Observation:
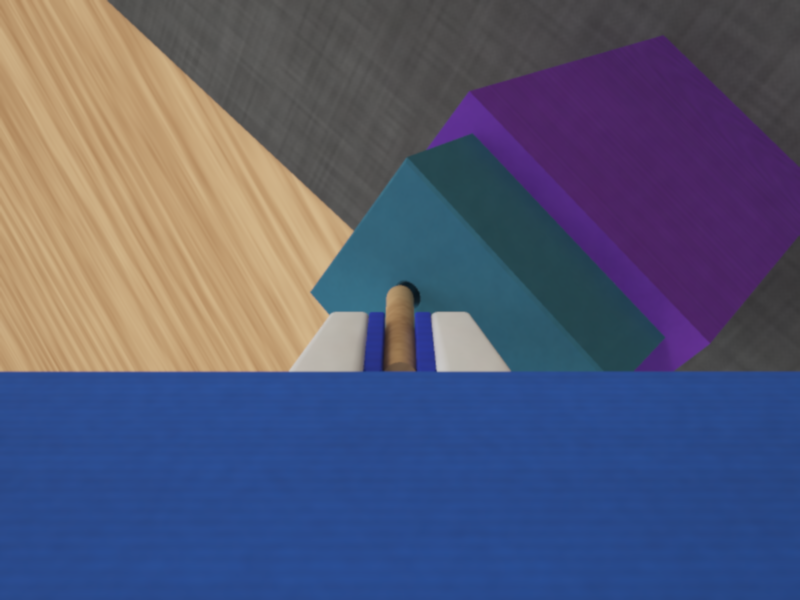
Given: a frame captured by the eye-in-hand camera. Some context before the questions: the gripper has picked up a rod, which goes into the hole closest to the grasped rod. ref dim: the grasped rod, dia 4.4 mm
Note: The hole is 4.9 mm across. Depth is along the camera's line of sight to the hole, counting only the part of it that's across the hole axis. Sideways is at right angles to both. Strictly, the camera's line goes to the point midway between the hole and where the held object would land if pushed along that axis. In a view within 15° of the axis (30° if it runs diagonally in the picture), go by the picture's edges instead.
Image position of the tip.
(399, 298)
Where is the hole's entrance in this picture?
(407, 296)
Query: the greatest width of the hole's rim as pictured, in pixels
29
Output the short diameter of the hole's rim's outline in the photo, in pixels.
22
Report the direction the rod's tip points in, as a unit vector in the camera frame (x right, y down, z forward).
[0.00, -0.31, 0.95]
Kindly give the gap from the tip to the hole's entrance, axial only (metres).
0.0029
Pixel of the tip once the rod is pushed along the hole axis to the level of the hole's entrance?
(410, 292)
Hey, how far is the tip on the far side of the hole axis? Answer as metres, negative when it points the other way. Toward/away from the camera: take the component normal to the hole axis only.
-0.0009
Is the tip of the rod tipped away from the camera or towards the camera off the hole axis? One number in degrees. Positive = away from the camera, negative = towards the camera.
33
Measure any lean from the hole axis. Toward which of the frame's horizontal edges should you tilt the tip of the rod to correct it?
Toward the bottom edge
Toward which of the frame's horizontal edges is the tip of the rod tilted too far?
Toward the top edge
